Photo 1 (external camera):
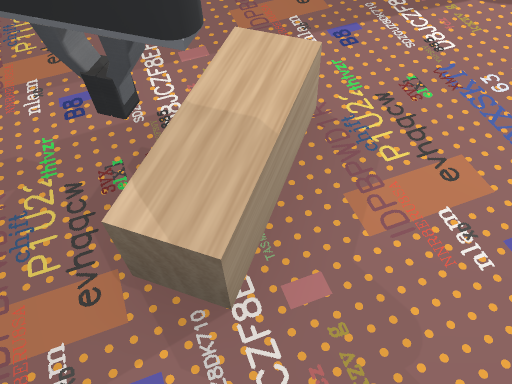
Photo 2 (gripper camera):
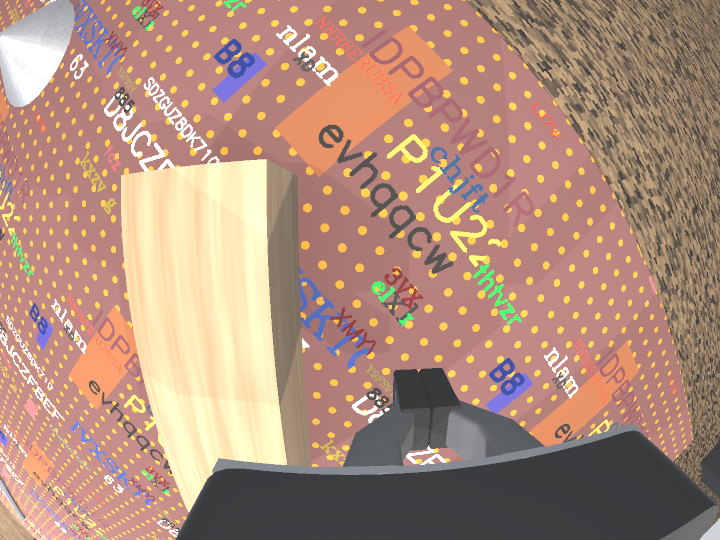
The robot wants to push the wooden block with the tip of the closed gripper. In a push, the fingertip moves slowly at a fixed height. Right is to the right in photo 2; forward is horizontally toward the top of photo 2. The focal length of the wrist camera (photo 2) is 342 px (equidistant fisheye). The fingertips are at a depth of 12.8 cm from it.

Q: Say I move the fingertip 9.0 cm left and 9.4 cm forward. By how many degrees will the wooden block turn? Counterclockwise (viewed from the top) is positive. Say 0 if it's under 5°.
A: 27

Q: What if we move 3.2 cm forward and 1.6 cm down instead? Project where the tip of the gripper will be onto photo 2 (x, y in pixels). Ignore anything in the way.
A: [415, 300]
